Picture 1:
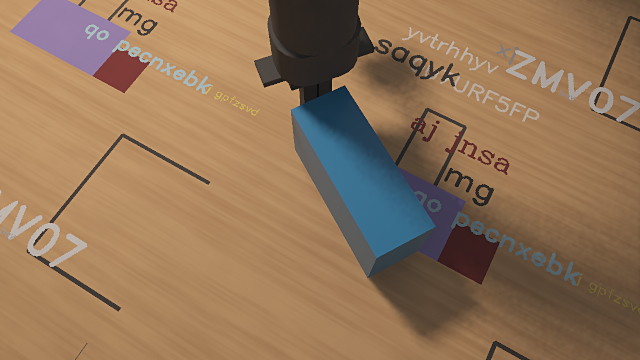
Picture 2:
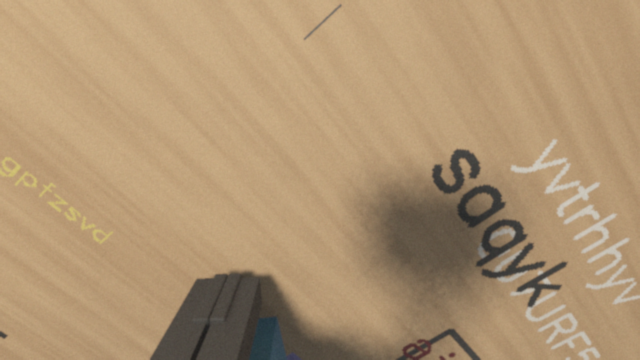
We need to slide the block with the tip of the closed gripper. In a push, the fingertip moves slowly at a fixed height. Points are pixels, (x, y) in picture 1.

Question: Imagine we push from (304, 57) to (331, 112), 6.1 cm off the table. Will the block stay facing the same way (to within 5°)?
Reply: Yes
